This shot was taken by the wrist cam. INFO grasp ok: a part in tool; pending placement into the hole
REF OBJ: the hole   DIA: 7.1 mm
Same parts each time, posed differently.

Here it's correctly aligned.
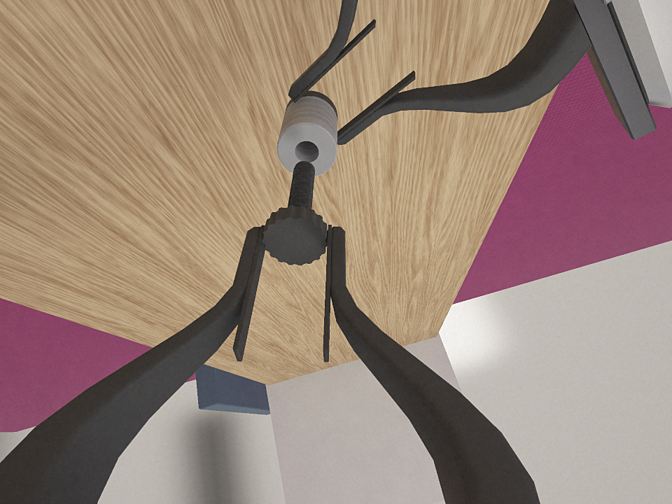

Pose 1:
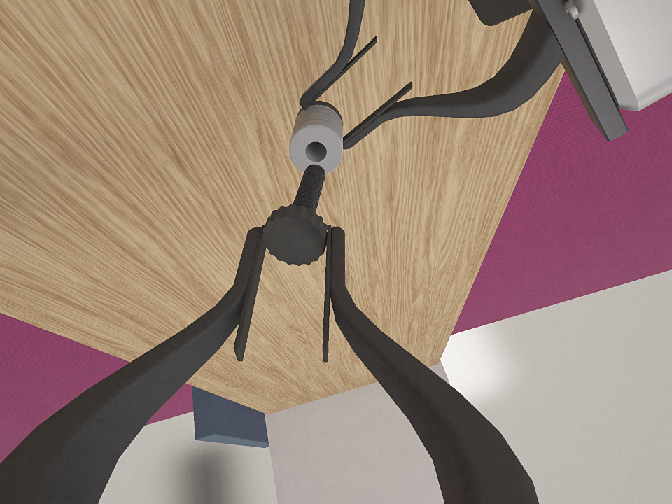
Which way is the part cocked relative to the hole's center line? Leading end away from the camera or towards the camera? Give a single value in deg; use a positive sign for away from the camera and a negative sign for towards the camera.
-3
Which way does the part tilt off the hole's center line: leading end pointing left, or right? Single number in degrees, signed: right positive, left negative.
6
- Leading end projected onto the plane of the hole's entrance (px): (318, 141)

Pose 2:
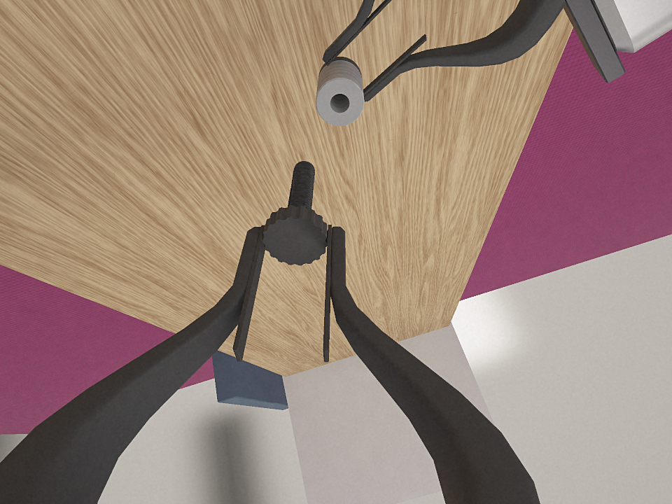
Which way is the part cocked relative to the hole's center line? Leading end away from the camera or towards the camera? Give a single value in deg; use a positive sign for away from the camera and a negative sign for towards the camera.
0
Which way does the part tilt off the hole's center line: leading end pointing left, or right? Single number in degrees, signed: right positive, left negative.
0
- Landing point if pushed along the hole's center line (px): (313, 101)

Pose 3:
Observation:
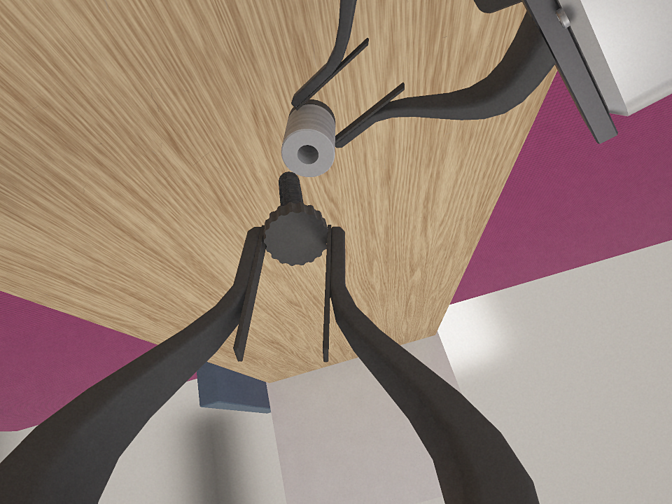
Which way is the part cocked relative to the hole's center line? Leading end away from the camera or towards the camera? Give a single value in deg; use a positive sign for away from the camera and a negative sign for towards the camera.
9
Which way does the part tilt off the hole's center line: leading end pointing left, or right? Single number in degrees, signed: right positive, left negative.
-8
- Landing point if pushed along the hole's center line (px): (295, 143)
